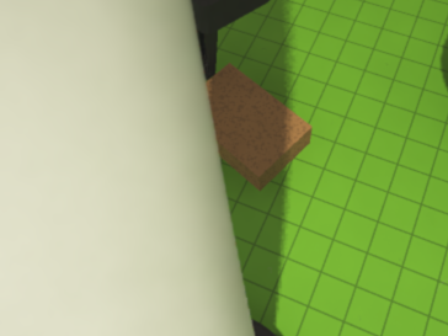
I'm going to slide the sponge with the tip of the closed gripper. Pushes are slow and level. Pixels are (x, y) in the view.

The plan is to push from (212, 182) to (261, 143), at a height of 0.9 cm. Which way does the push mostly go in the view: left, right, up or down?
right

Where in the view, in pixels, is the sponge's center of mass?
(244, 125)

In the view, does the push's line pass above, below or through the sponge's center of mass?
Below it

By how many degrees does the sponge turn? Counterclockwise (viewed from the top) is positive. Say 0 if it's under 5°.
29
